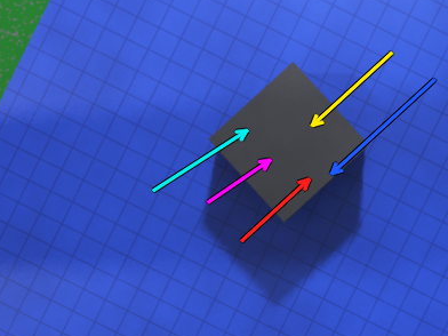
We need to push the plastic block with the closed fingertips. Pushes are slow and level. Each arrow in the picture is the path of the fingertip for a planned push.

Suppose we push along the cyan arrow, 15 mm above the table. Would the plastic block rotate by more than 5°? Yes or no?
Yes
